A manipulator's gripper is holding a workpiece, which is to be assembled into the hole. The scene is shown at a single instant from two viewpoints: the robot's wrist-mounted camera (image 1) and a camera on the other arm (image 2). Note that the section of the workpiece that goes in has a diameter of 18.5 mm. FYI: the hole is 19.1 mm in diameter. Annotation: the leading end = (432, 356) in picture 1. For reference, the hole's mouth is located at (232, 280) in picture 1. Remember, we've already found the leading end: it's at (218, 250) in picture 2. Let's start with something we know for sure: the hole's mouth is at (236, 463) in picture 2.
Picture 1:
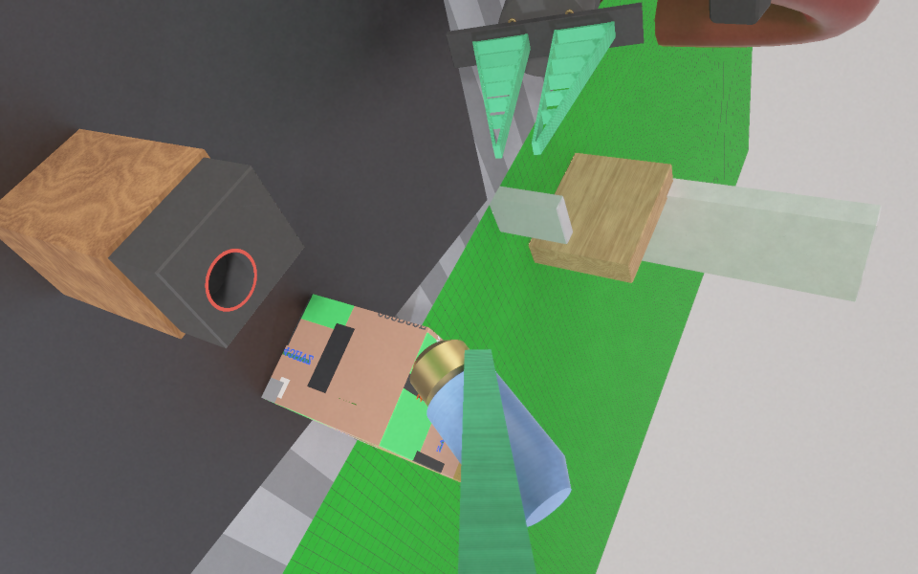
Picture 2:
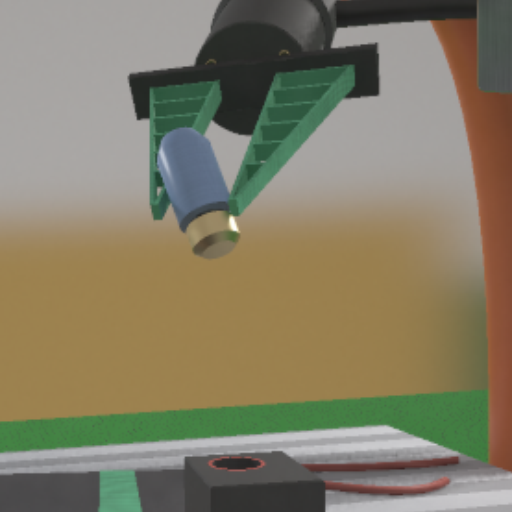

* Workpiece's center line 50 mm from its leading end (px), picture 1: (545, 503)
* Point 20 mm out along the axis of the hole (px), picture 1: (274, 292)
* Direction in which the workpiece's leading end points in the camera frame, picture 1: [-0.56, -0.65, 0.51]
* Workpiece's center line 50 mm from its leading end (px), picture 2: (179, 141)
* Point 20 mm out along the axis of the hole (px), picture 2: (235, 411)
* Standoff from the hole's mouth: 80.9 mm
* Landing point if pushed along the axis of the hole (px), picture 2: (222, 462)
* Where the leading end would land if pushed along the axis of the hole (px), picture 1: (234, 294)
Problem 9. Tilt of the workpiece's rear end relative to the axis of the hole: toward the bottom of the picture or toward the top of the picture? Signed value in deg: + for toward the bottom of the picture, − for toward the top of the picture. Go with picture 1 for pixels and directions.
31
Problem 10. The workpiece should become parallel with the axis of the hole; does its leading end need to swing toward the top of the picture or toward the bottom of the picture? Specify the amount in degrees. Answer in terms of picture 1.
Down, 31 degrees
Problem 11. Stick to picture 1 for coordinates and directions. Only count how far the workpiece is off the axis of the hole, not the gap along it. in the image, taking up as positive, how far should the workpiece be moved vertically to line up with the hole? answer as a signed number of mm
+4.4 mm
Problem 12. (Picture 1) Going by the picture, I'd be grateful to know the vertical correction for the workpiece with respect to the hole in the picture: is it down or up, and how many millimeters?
Up, 4.4 mm
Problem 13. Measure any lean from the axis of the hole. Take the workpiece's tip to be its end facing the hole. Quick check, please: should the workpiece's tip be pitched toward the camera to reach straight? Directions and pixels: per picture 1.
Yes
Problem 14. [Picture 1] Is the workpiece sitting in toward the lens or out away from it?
out
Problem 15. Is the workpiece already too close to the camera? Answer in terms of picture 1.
No
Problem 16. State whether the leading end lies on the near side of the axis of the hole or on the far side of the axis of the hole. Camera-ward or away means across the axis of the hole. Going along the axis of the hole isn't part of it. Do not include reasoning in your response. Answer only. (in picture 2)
Far side
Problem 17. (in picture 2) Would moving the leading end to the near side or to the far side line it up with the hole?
Near side
